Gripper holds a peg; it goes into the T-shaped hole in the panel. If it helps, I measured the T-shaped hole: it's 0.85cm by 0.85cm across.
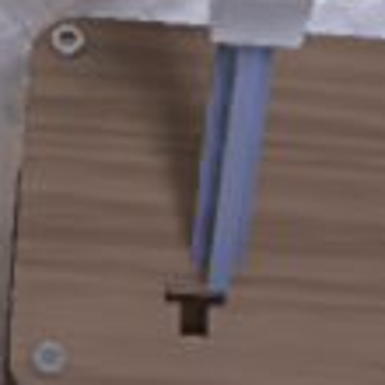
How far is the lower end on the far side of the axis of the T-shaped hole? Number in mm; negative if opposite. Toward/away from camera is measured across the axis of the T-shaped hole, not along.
6.7
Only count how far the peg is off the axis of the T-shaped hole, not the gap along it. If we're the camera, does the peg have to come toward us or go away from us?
toward us
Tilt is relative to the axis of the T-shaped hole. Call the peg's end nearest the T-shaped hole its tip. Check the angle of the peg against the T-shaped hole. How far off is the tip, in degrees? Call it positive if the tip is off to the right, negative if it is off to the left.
+3°
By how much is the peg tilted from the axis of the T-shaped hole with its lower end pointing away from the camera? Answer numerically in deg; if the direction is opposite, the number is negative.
-7
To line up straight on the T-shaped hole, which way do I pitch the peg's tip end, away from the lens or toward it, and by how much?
Away from the lens, 7°
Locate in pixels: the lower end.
(216, 270)
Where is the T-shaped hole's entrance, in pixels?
(194, 309)
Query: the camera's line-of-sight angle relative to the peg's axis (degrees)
40 degrees
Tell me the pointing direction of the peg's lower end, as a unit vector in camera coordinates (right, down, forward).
[0.01, 0.59, 0.81]
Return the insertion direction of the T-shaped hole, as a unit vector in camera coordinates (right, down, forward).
[-0.01, 0.48, 0.88]
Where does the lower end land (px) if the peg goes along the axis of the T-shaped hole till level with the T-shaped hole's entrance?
(215, 273)
